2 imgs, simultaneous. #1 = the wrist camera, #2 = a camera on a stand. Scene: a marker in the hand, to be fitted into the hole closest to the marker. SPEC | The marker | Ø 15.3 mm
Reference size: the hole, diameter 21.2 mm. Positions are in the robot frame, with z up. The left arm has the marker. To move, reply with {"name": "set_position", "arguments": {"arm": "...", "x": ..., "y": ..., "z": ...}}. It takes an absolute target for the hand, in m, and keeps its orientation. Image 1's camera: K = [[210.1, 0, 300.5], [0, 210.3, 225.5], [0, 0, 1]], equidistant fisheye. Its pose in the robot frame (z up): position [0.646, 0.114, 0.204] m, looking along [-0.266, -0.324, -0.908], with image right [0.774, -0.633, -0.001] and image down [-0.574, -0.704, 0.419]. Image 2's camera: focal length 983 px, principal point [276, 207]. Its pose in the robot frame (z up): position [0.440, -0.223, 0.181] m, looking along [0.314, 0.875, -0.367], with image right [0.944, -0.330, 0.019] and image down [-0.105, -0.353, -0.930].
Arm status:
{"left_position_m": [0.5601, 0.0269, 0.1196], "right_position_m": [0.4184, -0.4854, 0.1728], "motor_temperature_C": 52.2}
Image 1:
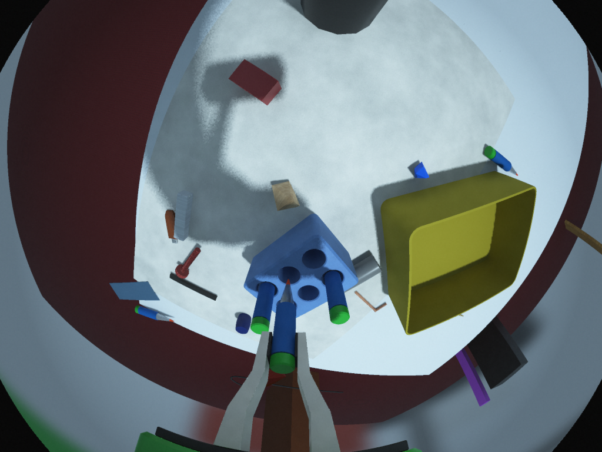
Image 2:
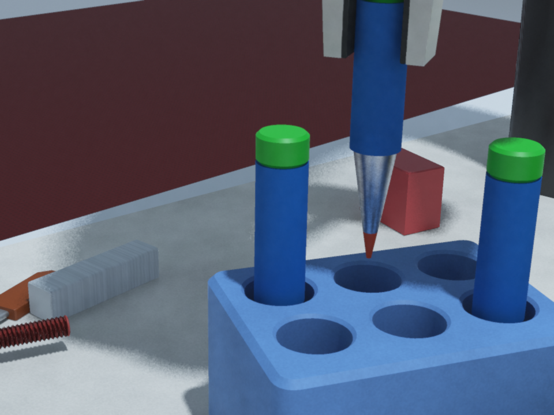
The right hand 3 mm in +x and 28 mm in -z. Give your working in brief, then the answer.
Now at [0.4184, -0.4854, 0.1728]
Move by [0.0030, 0.0000, -0.0280]
x: 0.4184 + 0.0030 = 0.4214
y: -0.4854 + 0.0000 = -0.4854
z: 0.1728 - 0.0280 = 0.1448
Final answer: {"name": "set_position", "arguments": {"arm": "right", "x": 0.4214, "y": -0.4854, "z": 0.1448}}

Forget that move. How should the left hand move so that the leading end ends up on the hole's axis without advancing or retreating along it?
{"name": "set_position", "arguments": {"arm": "left", "x": 0.5599, "y": 0.0263, "z": 0.1196}}
